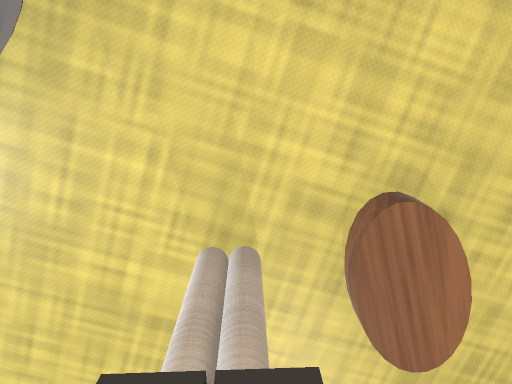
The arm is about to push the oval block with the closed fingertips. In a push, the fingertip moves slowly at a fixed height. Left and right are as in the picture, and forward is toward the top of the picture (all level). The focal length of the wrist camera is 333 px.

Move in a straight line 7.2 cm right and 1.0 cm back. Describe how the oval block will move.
It slides along with almost no turn.

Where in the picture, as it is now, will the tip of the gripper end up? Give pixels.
[386, 282]

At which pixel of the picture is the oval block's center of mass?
[405, 285]

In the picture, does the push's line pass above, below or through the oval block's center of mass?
Through it
